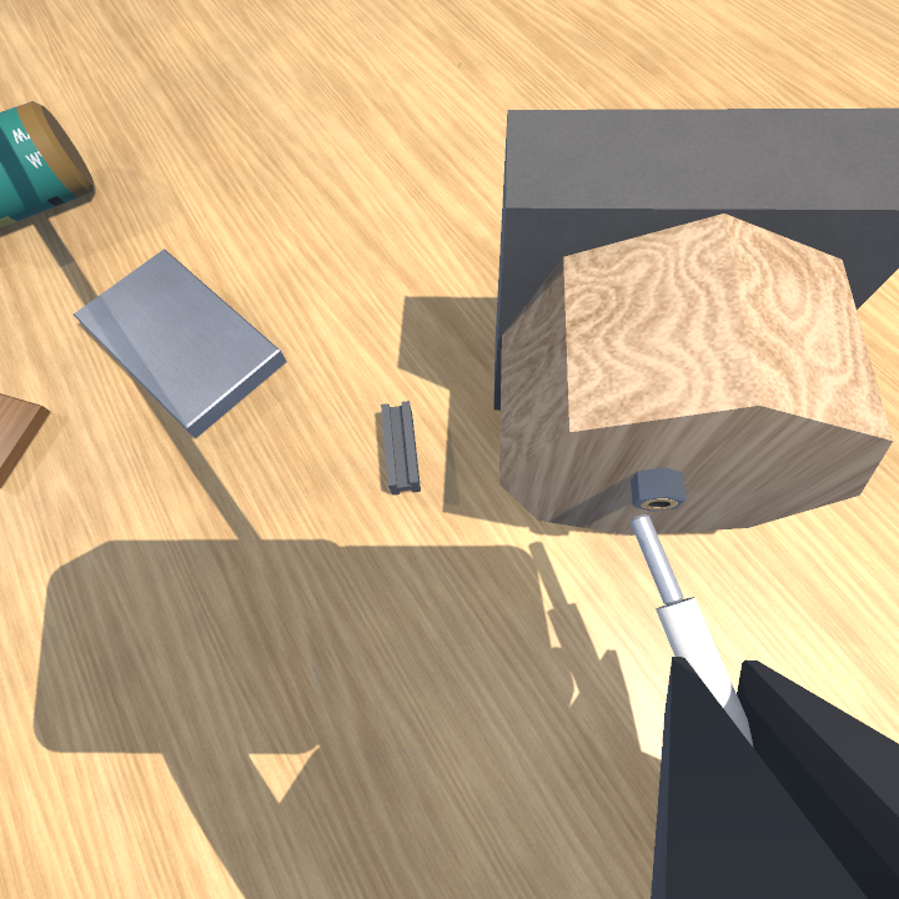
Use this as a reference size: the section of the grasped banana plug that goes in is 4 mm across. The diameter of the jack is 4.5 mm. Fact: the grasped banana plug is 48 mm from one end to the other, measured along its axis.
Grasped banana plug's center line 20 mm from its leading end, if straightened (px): (646, 617)
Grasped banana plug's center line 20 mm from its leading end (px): (679, 613)
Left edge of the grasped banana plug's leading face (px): (631, 518)
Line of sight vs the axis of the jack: 72 deg
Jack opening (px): (659, 504)

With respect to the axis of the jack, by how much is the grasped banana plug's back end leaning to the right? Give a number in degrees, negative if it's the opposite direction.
17

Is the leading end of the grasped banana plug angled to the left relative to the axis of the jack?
Yes
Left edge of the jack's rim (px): (647, 505)
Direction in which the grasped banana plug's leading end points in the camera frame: [-0.30, -0.91, 0.28]
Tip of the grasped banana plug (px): (638, 516)
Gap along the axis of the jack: 2.6 mm
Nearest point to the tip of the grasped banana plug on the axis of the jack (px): (660, 516)

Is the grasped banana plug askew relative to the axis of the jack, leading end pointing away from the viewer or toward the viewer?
Toward
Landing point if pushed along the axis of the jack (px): (637, 504)
